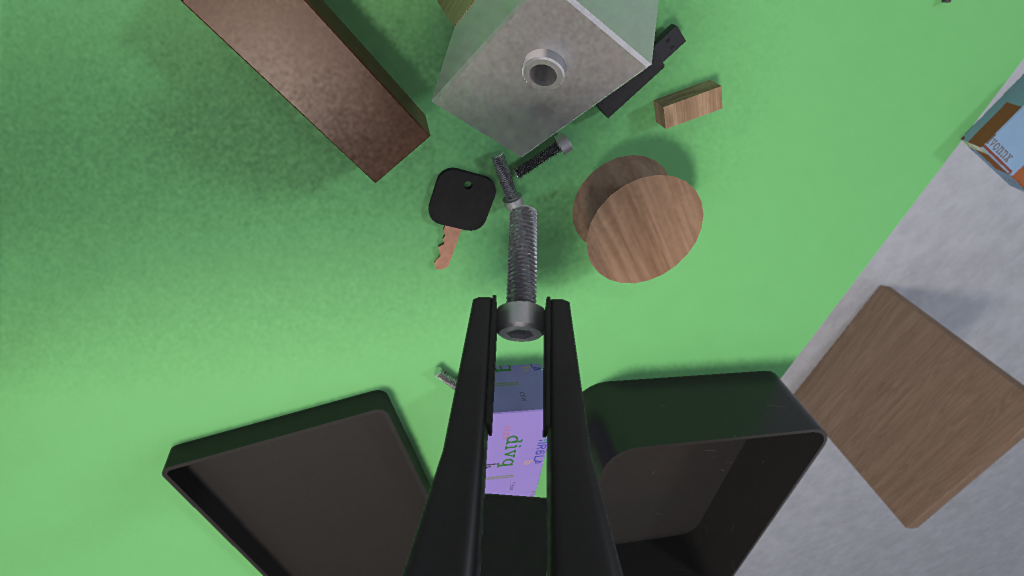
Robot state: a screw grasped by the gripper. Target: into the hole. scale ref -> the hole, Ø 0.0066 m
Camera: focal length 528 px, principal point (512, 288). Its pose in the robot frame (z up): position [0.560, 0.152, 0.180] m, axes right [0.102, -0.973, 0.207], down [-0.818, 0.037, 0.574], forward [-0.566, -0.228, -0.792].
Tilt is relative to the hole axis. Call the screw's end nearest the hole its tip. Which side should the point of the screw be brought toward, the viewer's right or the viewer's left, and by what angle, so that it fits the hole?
The viewer's right, 8°
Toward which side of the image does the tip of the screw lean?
Left
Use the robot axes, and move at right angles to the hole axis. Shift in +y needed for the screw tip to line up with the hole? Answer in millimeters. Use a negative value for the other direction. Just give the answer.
+2
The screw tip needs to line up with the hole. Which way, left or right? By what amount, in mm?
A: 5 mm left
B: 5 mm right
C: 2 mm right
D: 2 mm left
D
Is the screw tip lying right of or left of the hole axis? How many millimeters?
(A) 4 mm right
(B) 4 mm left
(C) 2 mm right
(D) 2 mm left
C
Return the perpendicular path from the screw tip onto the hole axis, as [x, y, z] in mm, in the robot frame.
[2.1, 2.2, 0.6]
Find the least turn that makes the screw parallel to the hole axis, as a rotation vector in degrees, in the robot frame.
[-7, -4, -3]
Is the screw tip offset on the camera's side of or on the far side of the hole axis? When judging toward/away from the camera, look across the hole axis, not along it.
far side
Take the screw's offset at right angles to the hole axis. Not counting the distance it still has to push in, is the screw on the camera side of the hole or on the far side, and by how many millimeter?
On the far side, 2 mm.
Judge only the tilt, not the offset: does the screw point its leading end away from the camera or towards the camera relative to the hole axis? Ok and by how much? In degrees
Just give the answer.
away, 3°
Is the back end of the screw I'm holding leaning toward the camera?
Yes.
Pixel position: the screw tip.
(523, 212)
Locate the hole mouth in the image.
(542, 75)
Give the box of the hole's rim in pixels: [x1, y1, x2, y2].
[529, 64, 556, 86]
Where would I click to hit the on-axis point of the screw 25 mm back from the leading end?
(520, 322)
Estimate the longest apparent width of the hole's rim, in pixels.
28 px
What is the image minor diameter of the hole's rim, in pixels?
21 px
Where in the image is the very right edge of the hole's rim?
(556, 78)
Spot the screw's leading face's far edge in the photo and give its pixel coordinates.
(522, 220)
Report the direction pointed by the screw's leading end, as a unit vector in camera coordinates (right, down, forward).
[0.03, -0.90, 0.44]
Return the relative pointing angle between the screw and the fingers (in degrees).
0°
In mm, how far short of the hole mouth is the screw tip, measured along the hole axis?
36 mm
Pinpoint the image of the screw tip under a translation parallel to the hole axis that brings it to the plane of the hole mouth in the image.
(550, 84)
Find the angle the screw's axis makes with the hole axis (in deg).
9°
